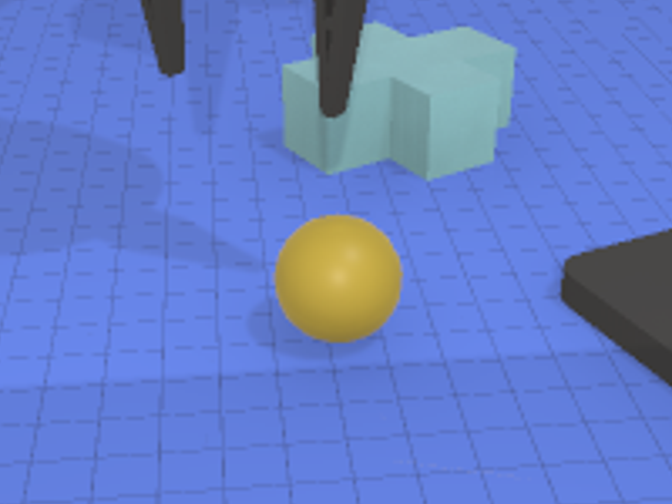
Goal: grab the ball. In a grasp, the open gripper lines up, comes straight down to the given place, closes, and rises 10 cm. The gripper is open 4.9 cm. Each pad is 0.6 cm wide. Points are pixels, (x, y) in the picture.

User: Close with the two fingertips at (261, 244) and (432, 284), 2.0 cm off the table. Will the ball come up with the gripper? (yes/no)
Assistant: yes
